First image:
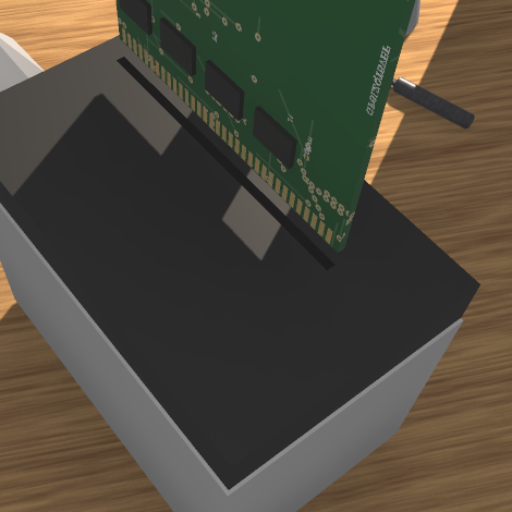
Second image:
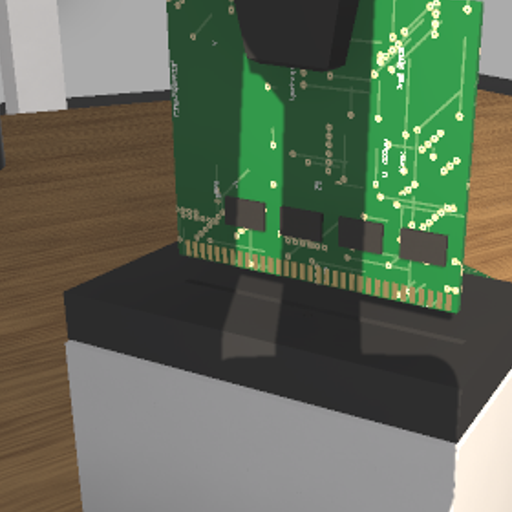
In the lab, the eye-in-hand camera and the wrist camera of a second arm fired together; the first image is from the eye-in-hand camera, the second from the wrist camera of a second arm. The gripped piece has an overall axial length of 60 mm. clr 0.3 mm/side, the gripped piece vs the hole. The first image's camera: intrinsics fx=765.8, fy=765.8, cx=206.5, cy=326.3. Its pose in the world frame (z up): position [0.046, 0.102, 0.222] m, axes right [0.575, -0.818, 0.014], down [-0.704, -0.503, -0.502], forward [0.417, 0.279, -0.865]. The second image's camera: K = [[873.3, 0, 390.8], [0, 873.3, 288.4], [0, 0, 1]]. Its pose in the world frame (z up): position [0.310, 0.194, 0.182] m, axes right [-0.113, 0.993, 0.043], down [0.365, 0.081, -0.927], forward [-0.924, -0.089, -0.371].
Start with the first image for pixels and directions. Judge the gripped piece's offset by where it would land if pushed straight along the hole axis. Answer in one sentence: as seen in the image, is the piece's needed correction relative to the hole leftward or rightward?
Its needed correction is leftward.
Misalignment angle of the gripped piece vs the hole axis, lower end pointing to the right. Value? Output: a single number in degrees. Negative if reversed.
0
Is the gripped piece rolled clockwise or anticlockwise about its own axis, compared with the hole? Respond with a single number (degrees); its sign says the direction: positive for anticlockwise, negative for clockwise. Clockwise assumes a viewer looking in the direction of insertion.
0
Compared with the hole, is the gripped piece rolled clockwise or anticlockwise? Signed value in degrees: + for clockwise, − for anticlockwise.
0
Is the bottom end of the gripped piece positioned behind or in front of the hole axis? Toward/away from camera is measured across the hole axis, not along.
in front
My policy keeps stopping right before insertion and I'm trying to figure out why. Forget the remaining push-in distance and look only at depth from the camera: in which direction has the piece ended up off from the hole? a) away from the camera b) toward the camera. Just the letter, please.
b
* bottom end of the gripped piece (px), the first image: [221, 135]
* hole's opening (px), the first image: [216, 153]
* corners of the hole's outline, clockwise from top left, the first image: [118, 62], [126, 58], [332, 261], [323, 267]
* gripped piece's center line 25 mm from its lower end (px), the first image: [226, 26]
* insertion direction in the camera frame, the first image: [-0.01, 0.50, 0.86]
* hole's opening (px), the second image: [316, 309]
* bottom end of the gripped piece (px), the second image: [310, 281]
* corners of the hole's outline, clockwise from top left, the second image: [186, 282], [191, 279], [462, 339], [458, 343]
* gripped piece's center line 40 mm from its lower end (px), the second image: [312, 96]
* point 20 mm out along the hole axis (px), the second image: [317, 222]
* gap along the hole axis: 6.4 mm
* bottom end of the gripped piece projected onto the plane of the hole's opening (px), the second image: [310, 308]
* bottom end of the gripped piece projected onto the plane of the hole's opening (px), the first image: [220, 157]
